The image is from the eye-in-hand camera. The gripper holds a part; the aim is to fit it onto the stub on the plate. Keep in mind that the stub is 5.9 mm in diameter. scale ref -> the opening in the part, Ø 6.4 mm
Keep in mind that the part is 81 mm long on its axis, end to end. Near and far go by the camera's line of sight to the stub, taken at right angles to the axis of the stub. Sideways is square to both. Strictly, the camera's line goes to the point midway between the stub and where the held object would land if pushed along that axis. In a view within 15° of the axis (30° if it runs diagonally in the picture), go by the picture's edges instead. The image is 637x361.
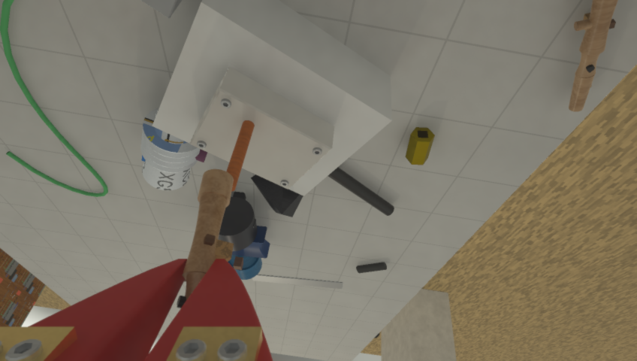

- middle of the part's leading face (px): [218, 177]
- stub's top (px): [228, 187]
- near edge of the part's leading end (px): [221, 169]
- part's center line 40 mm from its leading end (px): [199, 270]
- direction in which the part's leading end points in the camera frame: [0.00, -0.80, 0.59]
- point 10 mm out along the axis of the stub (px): [222, 206]
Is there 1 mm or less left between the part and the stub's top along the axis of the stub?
yes
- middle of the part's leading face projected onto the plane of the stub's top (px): [218, 176]
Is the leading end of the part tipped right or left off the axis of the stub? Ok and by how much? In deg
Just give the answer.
left, 6°
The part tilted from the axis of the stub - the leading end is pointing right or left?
left
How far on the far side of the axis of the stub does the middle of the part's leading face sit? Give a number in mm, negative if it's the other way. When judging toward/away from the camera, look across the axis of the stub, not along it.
-5.7
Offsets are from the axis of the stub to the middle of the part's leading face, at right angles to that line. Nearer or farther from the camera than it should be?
nearer
